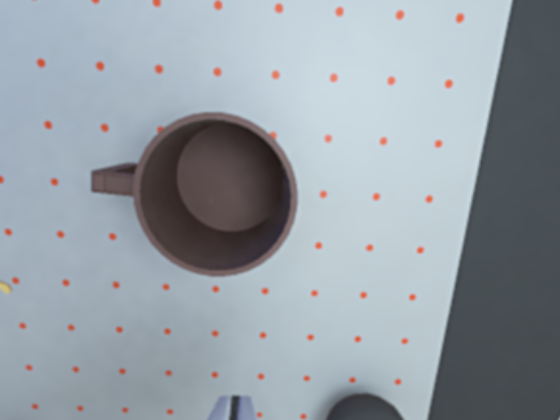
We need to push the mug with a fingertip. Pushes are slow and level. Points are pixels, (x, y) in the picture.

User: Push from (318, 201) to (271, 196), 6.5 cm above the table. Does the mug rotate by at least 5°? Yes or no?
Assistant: No
